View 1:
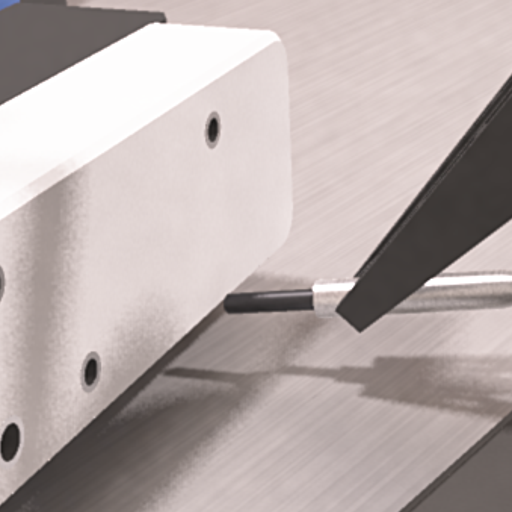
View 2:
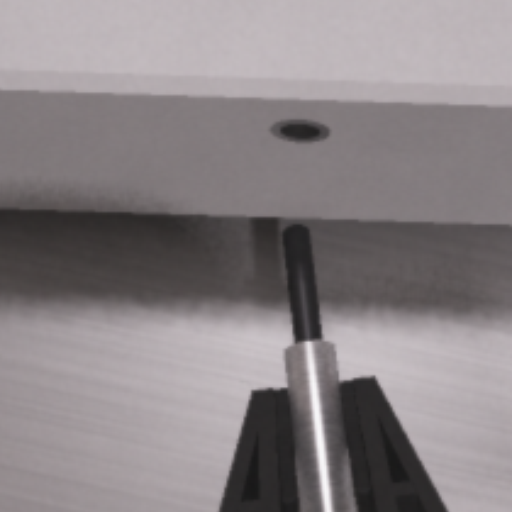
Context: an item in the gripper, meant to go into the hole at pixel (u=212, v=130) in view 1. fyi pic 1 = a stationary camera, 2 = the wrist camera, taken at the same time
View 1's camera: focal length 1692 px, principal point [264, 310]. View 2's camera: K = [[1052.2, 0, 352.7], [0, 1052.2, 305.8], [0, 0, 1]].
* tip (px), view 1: [225, 304]
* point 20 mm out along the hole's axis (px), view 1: [315, 139]
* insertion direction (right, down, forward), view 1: [-0.92, -0.12, 0.38]
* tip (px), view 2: [295, 228]
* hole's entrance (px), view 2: [300, 131]
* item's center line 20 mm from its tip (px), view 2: [311, 362]
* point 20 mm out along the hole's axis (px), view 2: [292, 306]
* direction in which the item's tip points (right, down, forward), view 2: [-0.12, -0.94, 0.32]
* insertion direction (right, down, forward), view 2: [0.03, -0.98, 0.21]
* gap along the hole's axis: 1.6 mm
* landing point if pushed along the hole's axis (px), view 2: [295, 217]
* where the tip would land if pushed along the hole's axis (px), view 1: [217, 303]
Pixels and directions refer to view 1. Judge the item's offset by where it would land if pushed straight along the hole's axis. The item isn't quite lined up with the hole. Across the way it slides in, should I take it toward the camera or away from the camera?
toward
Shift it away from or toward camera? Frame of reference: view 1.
Toward
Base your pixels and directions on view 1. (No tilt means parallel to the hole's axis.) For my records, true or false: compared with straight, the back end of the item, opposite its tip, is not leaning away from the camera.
False
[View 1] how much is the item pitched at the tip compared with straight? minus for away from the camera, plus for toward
+5°
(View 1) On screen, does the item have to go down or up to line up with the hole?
Up
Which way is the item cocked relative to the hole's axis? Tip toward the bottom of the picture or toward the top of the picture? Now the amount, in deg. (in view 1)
10 deg down
